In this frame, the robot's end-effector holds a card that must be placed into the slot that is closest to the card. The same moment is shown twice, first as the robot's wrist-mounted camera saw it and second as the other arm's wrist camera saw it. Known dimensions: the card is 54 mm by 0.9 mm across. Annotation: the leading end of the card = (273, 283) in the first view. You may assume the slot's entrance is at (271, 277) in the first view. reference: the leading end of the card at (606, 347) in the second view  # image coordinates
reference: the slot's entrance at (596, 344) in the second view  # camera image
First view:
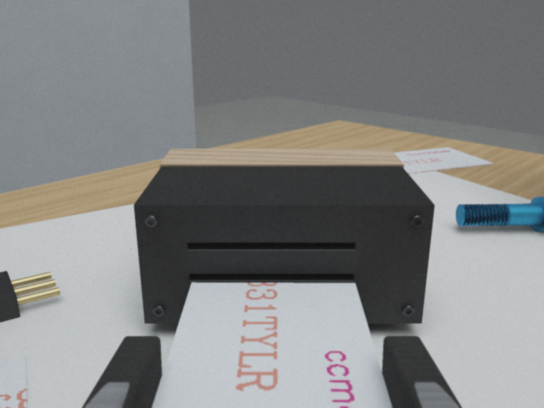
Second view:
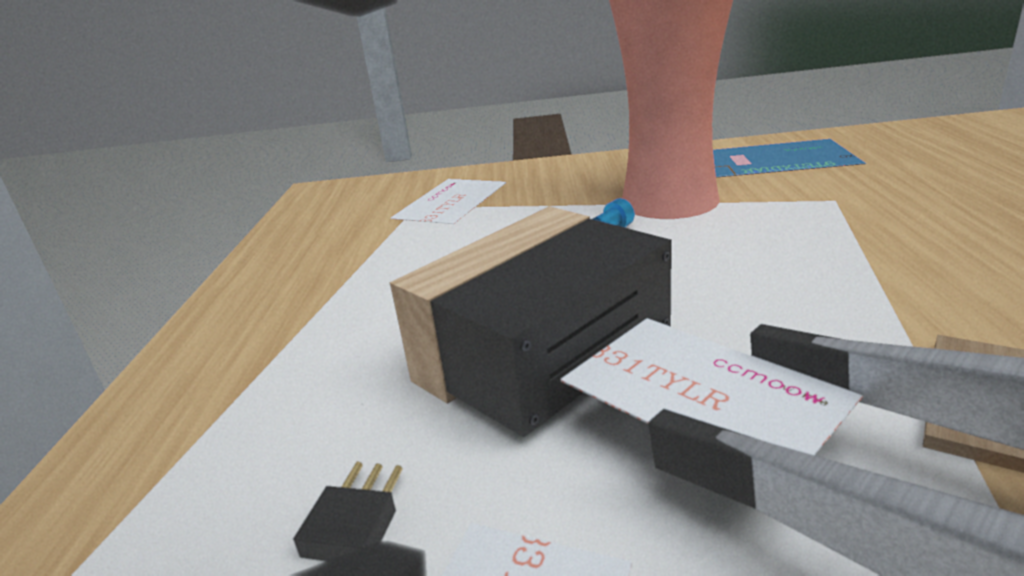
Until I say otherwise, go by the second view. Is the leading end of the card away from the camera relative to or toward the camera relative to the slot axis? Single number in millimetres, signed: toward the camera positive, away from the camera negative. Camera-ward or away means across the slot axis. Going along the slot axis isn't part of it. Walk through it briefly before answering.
The second view: tip at (606, 347), slot at (596, 344)
The first view: tip at (273, 283), slot at (271, 277)
Let g be the gap along the axis, d the offset away from the second view's camera, and s the offset downward in the second view
s ≈ -0.3 mm
In the second view it looks 3.8 mm out along the axis: 0.84 g + 0.54 d = 3.8
In the first view it looks 0.7 mm across the axis (right is positive): 0.76 d - 0.65 s = 0.7
Solving: g = 4.1 mm, d = 0.7 mm
So: -0.7

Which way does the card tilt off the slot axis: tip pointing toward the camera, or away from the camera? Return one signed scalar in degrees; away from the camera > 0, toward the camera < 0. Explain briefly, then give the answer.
Tip at (606, 347)
50 mm back along its center line: (720, 395)
If it were straight, that would be at (721, 395)
The difference has a component of 0.5 px toward the camera
At about 1.15 px/mm, that's 0.5 / 1.15 = 0.4 mm
Its back end leans asin(0.4 / 50) = 0° that way
So: 0
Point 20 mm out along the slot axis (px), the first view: (271, 308)
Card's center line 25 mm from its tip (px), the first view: (272, 325)
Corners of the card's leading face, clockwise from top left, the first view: (196, 282), (350, 282), (350, 285), (196, 284)
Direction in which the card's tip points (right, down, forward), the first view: [0.01, -0.33, 0.94]
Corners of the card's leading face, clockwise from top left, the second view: (563, 377), (644, 319), (644, 321), (563, 379)
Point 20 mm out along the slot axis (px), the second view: (638, 362)
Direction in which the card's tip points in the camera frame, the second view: [-0.68, -0.27, 0.68]
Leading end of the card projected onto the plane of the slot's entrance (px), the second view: (597, 344)
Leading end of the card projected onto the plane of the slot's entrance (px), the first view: (273, 278)
